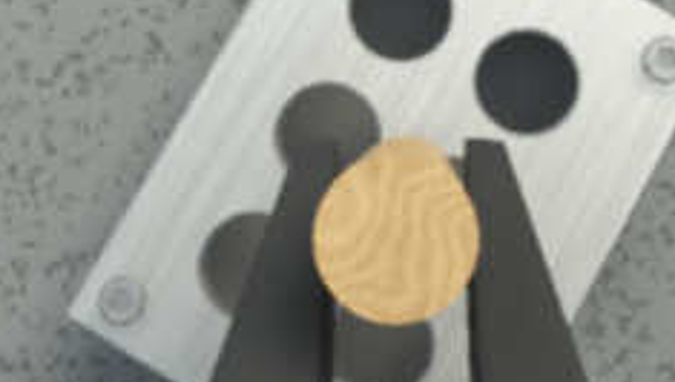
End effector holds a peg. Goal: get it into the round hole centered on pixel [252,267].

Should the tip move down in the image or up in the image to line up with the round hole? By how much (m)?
0.0099 m down
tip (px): [404, 188]
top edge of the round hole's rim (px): [253, 214]
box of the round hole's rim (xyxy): [200, 214, 303, 321]
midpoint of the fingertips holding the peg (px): [401, 175]
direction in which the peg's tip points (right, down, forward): [0.01, 0.19, 0.98]
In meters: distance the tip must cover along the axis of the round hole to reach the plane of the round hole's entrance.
Hard to tell when looking along the axis: about 0.0020 to 0.0230 m. A side view would help.
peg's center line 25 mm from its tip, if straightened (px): [402, 200]
